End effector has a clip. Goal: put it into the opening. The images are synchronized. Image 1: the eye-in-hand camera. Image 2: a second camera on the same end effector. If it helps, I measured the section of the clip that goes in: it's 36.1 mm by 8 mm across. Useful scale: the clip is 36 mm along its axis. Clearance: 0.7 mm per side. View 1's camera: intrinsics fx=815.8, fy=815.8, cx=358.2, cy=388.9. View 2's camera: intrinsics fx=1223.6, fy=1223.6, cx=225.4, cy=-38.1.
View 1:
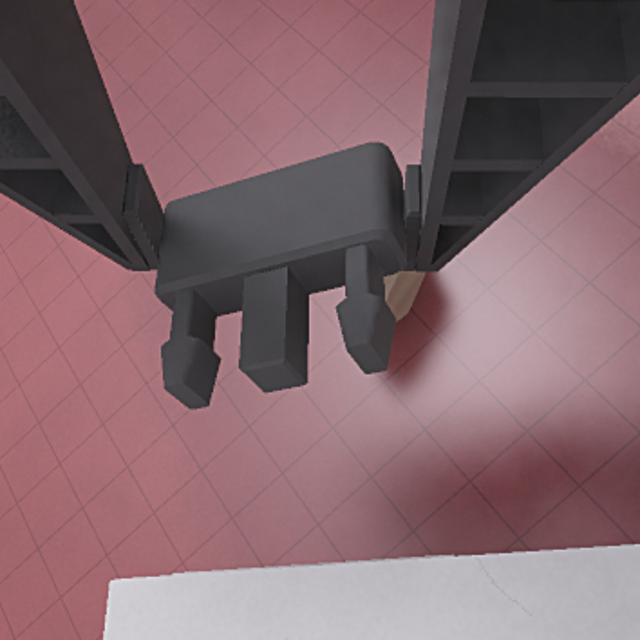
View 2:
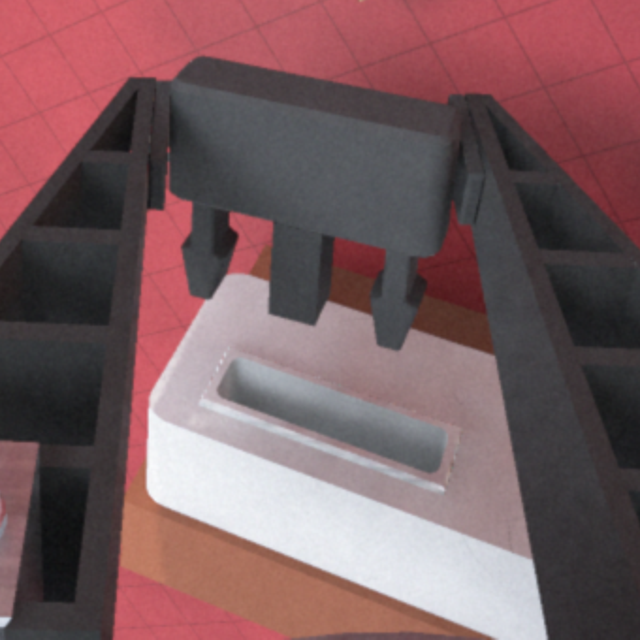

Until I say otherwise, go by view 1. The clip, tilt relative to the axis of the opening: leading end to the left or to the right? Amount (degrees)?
0 degrees
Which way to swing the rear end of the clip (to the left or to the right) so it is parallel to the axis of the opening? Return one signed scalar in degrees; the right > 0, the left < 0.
0
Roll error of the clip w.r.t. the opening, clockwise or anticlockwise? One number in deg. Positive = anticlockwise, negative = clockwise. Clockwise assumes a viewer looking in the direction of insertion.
1
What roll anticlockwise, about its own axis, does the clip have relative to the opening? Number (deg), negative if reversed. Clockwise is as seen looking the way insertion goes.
1
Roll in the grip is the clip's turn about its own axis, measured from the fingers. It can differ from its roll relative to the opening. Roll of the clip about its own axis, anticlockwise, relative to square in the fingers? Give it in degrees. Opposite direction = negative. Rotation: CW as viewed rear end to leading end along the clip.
-21
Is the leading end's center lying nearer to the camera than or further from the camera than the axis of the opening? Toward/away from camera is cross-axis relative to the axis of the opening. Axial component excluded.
nearer
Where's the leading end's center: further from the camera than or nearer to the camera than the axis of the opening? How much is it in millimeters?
nearer, 3.1 mm
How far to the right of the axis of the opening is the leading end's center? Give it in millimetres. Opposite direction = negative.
-7.8
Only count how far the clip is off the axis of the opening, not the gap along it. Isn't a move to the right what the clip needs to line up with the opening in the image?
Yes
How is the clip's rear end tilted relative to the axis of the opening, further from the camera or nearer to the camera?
further
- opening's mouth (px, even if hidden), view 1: (323, 571)
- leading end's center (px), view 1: (273, 378)
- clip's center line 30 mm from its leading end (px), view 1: (280, 217)
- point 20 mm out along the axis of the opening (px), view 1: (326, 432)
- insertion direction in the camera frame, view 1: [0.00, 0.93, -0.37]
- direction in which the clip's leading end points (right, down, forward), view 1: [0.01, 0.88, -0.48]
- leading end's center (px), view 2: (299, 306)
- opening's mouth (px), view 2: (330, 412)
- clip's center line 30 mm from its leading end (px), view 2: (311, 130)
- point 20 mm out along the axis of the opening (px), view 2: (343, 323)
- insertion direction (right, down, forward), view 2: [-0.05, 0.87, 0.49]
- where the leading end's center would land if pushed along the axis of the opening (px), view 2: (285, 429)
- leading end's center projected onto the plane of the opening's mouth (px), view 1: (265, 566)
